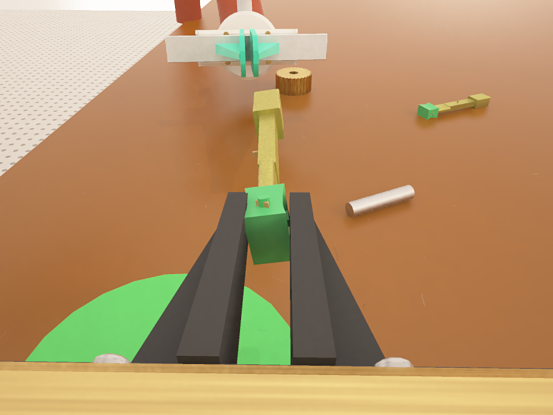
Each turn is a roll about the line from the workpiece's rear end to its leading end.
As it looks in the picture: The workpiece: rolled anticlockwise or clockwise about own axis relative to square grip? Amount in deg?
Anticlockwise, 7°
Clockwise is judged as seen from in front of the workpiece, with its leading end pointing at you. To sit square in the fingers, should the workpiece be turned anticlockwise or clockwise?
Anticlockwise
